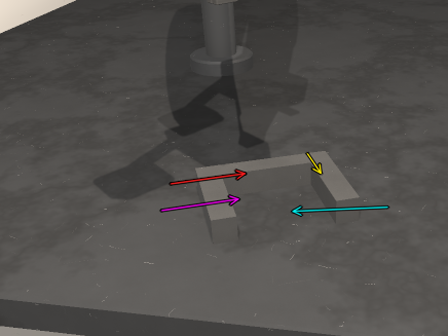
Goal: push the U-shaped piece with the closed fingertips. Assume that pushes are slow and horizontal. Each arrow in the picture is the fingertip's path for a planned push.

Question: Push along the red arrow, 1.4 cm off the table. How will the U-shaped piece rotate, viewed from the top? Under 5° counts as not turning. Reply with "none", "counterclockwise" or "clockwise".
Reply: clockwise
